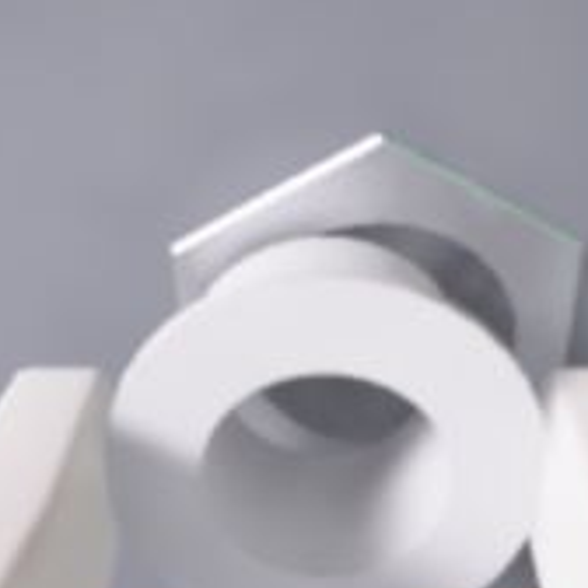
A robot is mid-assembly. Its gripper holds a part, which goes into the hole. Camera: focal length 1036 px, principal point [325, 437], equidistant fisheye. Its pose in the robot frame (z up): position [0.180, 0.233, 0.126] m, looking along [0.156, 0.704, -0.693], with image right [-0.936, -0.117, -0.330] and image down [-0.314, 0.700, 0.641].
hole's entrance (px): [379, 342]
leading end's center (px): [325, 366]
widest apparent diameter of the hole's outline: 275 px
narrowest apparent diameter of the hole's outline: 219 px
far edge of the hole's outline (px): [378, 443]
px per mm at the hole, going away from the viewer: 7.2
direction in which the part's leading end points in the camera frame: [0.00, -0.56, 0.83]
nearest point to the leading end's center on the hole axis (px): [380, 363]
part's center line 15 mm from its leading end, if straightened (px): [323, 462]
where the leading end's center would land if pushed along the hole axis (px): [325, 344]
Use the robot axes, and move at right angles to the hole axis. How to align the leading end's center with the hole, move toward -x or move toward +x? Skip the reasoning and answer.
-x
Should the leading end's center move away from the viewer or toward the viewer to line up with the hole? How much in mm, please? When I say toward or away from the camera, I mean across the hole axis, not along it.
0.3 mm toward
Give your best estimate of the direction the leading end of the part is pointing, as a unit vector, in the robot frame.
[0.31, 0.19, -0.93]
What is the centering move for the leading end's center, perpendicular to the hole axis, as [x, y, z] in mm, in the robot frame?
[-5.5, -1.1, -1.9]
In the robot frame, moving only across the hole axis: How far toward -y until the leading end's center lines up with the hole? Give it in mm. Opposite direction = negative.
1.1
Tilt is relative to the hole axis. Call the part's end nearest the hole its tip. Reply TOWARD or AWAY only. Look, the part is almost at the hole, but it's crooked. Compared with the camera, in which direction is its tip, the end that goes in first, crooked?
AWAY
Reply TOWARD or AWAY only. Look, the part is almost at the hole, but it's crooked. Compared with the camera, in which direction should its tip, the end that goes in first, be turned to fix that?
TOWARD
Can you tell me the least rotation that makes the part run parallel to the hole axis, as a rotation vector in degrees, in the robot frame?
[-8, 0, -3]
